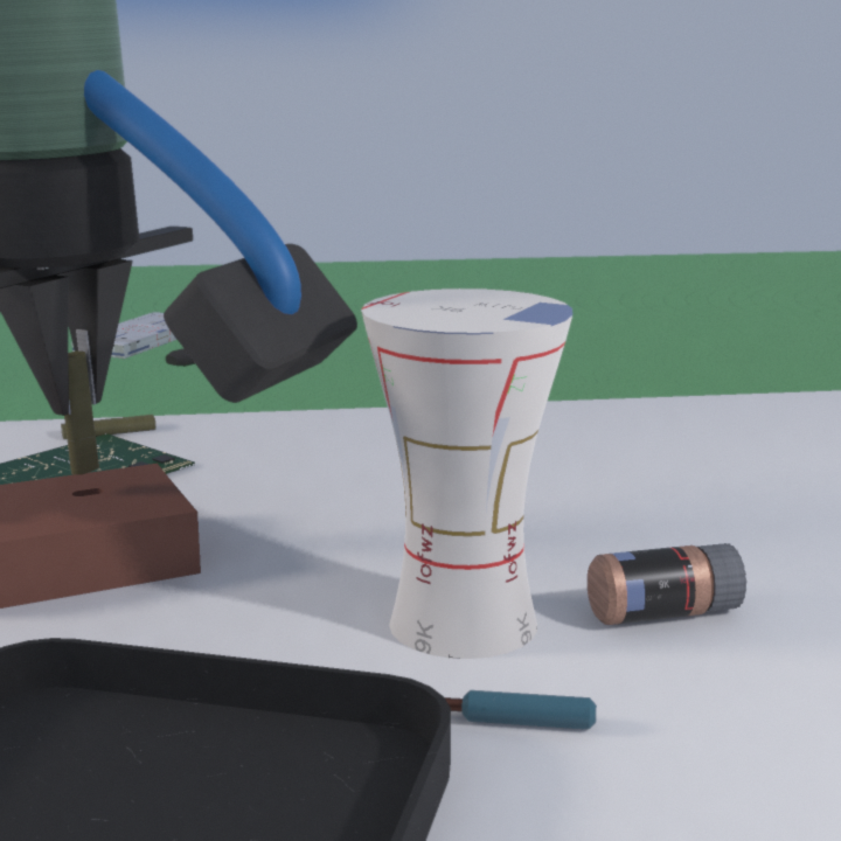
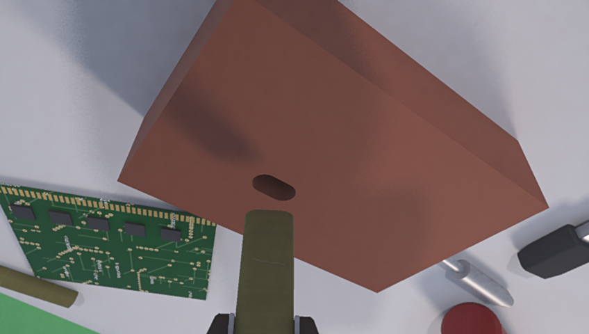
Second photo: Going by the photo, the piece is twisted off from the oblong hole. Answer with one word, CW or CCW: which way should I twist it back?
CW
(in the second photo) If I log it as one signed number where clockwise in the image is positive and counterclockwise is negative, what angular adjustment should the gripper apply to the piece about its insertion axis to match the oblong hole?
32°
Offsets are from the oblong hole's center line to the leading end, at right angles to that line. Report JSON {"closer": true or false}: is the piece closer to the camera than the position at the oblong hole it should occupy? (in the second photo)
{"closer": false}
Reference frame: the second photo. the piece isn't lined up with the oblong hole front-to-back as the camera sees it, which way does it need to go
forward, toward the camera
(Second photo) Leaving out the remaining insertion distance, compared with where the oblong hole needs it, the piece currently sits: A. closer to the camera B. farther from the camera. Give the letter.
B
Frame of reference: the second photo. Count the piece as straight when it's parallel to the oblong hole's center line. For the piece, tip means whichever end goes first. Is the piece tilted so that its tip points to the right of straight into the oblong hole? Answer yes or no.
no
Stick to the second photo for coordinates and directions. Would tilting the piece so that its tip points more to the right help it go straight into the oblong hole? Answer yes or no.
yes
